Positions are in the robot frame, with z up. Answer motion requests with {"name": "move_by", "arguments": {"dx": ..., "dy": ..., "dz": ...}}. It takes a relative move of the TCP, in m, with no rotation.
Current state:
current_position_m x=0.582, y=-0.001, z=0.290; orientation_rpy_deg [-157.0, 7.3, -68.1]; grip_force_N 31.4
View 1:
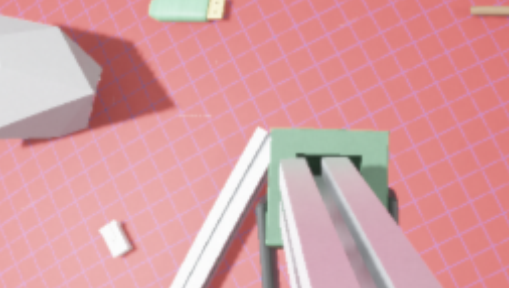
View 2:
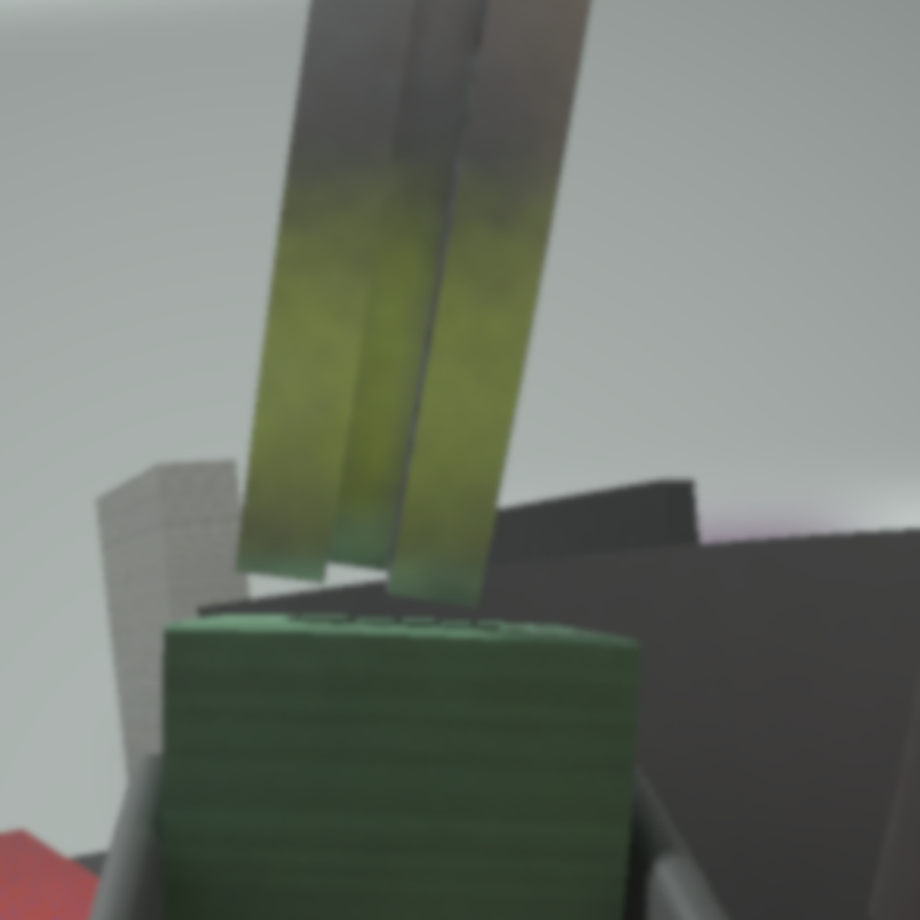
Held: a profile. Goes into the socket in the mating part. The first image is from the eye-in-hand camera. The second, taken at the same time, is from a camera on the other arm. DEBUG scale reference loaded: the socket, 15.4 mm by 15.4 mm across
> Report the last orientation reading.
[-157.0, 7.3, -68.1]
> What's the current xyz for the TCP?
x=0.582, y=-0.001, z=0.290
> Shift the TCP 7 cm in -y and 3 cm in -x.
{"name": "move_by", "arguments": {"dx": -0.030, "dy": -0.070, "dz": 0.000}}
